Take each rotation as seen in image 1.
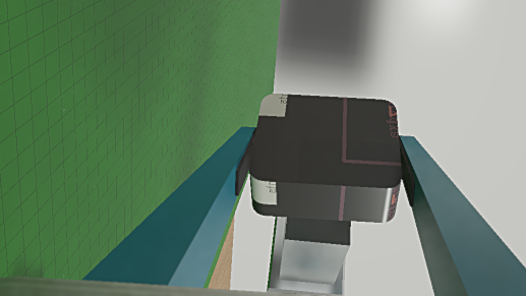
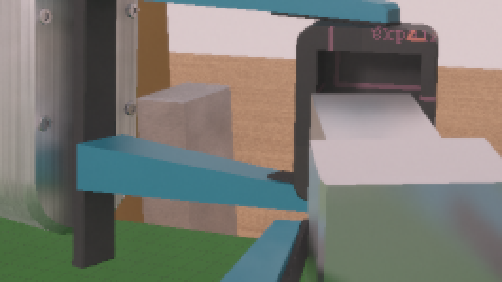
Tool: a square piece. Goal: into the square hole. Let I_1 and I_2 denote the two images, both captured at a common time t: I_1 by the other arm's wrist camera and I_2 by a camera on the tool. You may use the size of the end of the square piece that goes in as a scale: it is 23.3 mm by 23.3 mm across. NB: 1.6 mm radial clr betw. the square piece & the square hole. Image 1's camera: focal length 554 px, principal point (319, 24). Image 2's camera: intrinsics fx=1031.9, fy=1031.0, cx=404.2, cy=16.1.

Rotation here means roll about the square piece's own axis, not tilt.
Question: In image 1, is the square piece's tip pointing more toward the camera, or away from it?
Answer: Toward
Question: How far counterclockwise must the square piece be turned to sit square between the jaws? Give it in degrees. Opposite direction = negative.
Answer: -0.4
